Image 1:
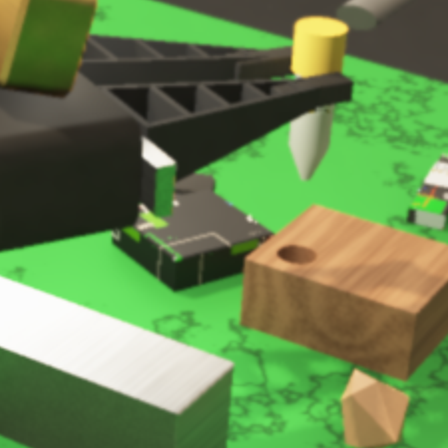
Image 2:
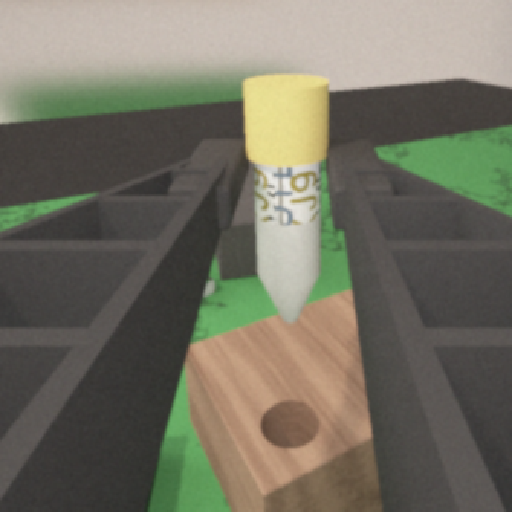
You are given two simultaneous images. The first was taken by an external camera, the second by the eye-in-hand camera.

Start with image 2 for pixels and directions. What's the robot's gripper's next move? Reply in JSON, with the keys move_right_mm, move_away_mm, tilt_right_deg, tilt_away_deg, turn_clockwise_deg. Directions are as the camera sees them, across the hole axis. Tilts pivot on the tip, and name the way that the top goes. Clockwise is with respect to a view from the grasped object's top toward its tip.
{"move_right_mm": -0.3, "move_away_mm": 0.0, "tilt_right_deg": 0, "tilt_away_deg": 0, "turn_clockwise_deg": 0}

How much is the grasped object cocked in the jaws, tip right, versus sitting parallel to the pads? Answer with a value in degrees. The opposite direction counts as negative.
0
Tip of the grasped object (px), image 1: [305, 178]
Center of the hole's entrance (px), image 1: [296, 254]
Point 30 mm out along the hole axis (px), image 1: [305, 178]
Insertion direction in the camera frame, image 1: [-0.07, 0.85, 0.53]
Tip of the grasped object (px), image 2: [290, 318]
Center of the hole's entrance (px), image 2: [290, 423]
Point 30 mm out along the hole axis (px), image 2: [289, 318]
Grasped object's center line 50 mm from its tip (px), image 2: [286, 104]
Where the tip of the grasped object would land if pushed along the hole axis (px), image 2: [291, 423]
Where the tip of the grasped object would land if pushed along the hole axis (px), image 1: [297, 255]

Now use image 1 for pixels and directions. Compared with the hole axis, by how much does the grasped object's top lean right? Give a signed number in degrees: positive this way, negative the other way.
0
